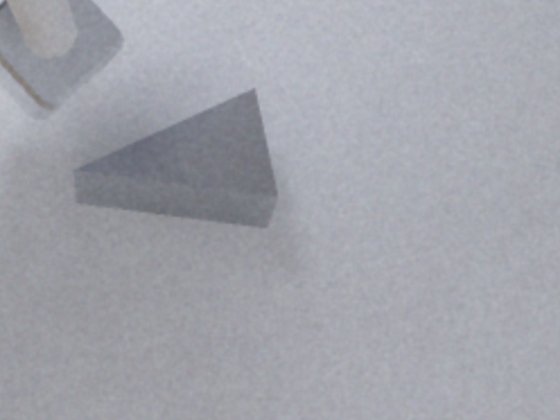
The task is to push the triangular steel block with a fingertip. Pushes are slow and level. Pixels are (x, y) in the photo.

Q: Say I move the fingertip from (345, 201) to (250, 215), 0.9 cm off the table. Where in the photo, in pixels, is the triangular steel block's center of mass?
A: (199, 168)

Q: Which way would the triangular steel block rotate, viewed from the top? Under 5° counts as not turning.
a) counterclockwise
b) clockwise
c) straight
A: b
